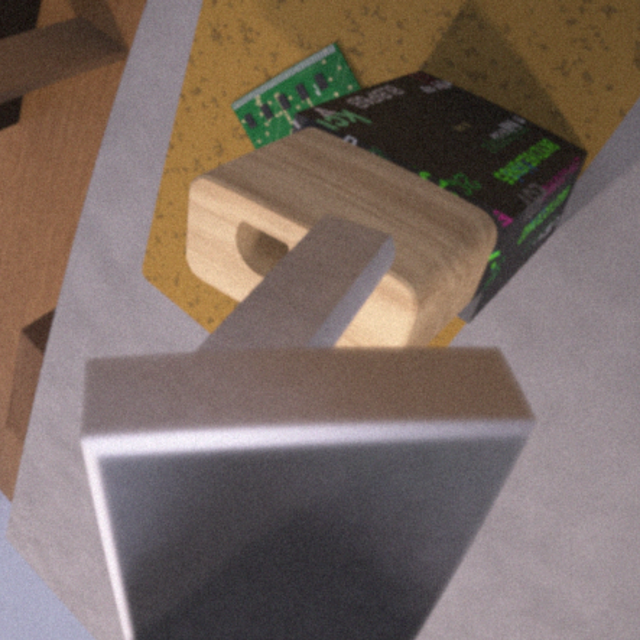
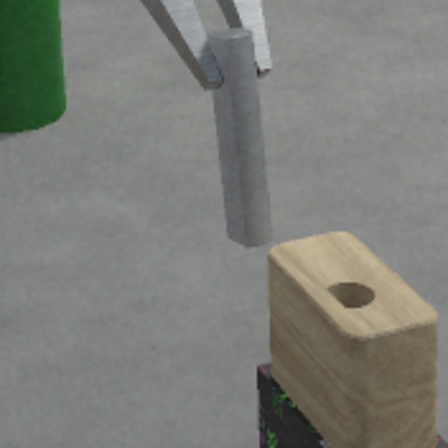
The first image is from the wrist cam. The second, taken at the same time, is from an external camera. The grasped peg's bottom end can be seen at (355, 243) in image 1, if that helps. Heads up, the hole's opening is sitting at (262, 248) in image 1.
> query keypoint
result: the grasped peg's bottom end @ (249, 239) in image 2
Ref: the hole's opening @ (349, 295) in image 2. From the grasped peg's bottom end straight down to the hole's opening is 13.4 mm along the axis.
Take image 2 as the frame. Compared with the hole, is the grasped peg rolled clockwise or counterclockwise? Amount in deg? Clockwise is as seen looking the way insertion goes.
5 degrees counterclockwise
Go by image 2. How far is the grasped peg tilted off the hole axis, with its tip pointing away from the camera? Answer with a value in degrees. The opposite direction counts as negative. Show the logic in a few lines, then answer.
If it were straight, the grasped peg would be seen about 62° from end-on
It's seen about 72° from end-on
Its tail end leans 72 - 62 = 10° away from the camera, so its tip points toward the camera
=> -10
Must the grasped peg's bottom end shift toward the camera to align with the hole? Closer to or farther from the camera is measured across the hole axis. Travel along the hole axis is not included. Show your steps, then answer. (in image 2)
Image 2: tip at (249, 239), hole at (349, 295)
Image 1: tip at (355, 243), hole at (262, 248)
Let g be the gap along the axis, d the offset away from image 2's camera, and s the offset to the right in image 2
s ≈ -38.6 mm
In image 2 it looks 20.8 mm out along the axis: 0.87 g + 0.5 d + 0.02 s = 20.8
In image 1 it looks 10.2 mm across the axis (down is positive): 0.97 d + 0.23 s = 10.2
Solving: g = 13.5 mm, d = 19.7 mm
=> yes
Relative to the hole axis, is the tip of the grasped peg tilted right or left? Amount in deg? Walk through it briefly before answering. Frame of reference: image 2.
Tip at (249, 239)
50 mm back along its center line: (236, 119)
If it were straight, that would be at (245, 125)
The difference has a component of 9.6 px left
At about 2.55 px/mm, that's 9.6 / 2.55 = 3.8 mm
Its tail end leans asin(3.8 / 50) = 4° that way, so its tip points right
=> 4 degrees right
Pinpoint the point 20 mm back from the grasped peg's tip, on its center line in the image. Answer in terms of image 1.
(321, 284)
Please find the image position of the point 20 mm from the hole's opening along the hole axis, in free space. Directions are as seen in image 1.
(217, 275)
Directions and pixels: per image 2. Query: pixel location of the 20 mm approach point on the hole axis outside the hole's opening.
(348, 249)
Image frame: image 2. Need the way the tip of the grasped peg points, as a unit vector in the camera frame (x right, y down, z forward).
[0.12, 0.98, 0.14]
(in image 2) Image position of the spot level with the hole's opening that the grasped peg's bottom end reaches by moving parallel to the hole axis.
(250, 269)
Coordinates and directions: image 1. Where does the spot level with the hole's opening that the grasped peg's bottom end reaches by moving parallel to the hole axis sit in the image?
(383, 225)
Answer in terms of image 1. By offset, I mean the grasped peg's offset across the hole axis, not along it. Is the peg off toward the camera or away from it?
toward
